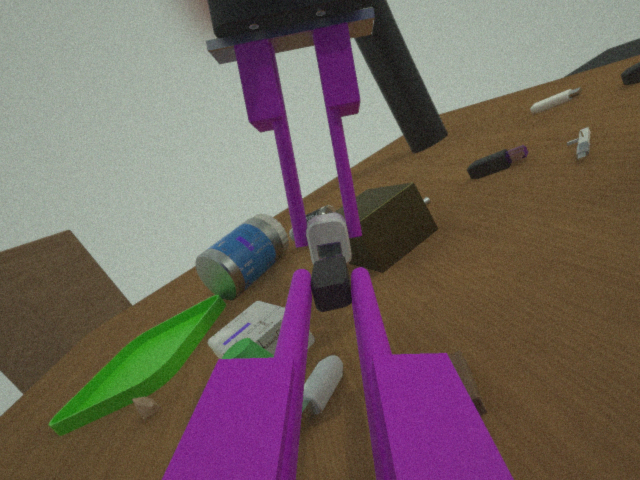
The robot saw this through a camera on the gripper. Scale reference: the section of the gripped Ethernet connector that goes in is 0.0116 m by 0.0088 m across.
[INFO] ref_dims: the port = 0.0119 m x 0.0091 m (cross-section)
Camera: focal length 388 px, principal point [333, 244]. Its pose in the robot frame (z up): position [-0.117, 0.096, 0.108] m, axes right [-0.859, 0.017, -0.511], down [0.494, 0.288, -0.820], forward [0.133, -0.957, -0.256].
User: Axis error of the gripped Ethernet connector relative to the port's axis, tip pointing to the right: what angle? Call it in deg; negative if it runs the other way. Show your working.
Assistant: Tip at [332, 262]
30 mm back along its center line: [331, 281]
If it were straight, that would be at [333, 285]
The difference has a component of 1.4 px to the left
At about 2.28 px/mm, that's 1.4 / 2.28 = 0.6 mm
Its back end leans asin(0.6 / 30) = 1° that way, so its tip points to the right
Answer: 1
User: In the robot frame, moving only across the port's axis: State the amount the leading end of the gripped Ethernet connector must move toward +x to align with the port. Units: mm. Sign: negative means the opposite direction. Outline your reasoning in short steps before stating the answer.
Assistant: Move to the right ≈ -1.3 mm, along [-0.87, 0.00, -0.49]
Move further from the camera ≈ -2.9 mm, along [0.49, 0.00, -0.87]
x: -1.3 × -0.87 + -2.9 × 0.49 = -0.3 mm
Answer: -0.3
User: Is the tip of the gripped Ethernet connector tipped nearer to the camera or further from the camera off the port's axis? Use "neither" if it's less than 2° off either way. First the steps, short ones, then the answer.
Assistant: If it were straight, the gripped Ethernet connector would be seen about 19° from end-on
It's seen about 16° from end-on
Its back end leans 19 - 16 = 3° nearer to the camera, so its tip points further from the camera
Answer: further
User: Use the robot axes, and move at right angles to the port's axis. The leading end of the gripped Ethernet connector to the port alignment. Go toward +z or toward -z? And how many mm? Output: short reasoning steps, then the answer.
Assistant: Move to the right ≈ -1.3 mm, along [-0.87, 0.00, -0.49]
Move further from the camera ≈ -2.9 mm, along [0.49, 0.00, -0.87]
z: -1.3 × -0.49 + -2.9 × -0.87 = 3.2 mm
Answer: +z, 3.2 mm
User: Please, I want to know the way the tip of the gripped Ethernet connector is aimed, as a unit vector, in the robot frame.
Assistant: [0.01, -1.00, -0.06]
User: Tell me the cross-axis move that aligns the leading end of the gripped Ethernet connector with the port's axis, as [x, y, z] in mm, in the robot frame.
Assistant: [-0.3, 0.0, 3.2]
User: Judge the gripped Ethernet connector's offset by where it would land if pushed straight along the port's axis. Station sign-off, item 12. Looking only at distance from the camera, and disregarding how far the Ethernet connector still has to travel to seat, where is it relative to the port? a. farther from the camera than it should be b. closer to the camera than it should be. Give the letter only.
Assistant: a
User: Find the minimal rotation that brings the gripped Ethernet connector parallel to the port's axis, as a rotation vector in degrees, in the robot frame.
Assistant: [-4, 0, -1]
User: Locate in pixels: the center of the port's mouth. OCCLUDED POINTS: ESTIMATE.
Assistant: [329, 250]
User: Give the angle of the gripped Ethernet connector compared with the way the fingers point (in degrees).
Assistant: 4°
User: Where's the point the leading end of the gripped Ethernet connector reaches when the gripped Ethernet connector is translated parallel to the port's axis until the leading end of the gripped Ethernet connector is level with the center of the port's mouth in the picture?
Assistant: [332, 255]
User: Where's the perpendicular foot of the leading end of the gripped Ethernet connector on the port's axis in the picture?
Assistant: [329, 257]
